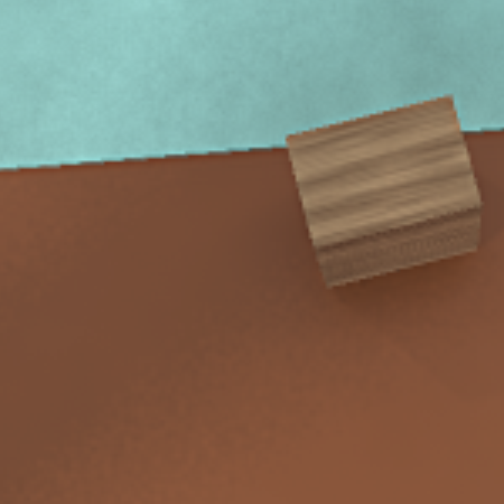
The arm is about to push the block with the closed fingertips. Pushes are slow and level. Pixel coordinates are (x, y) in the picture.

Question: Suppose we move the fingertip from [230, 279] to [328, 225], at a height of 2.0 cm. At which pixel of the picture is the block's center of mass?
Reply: [386, 196]

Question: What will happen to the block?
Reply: It slides along with almost no turn.
